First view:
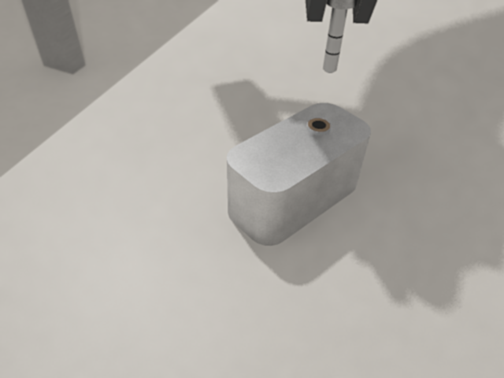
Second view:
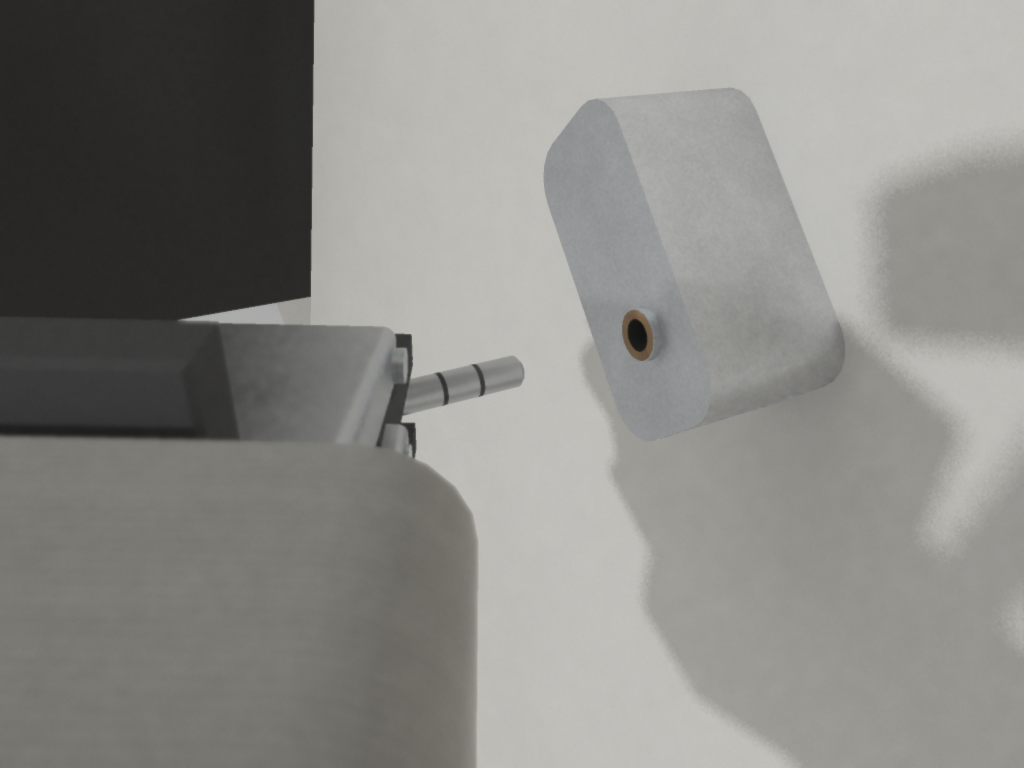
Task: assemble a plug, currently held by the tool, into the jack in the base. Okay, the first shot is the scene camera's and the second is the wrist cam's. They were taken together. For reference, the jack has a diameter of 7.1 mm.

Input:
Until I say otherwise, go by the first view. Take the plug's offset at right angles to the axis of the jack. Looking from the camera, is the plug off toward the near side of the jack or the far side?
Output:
Far side

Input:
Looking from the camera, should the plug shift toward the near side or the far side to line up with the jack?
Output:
Near side

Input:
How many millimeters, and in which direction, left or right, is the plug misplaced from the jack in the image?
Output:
0.7 mm, right

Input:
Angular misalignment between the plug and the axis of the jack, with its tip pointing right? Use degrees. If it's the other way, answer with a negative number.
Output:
0
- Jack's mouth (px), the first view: [319, 124]
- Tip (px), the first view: [329, 70]
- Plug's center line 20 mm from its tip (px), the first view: [336, 27]
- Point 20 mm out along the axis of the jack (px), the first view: [324, 89]
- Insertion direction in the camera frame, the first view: [-0.02, 0.70, 0.72]
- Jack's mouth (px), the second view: [637, 335]
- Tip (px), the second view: [519, 370]
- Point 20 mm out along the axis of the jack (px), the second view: [556, 354]
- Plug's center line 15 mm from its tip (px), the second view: [449, 386]
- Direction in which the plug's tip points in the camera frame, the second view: [0.89, -0.22, 0.41]
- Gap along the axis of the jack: 29.0 mm
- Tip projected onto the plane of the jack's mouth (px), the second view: [639, 341]
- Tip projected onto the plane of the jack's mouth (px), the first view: [320, 123]
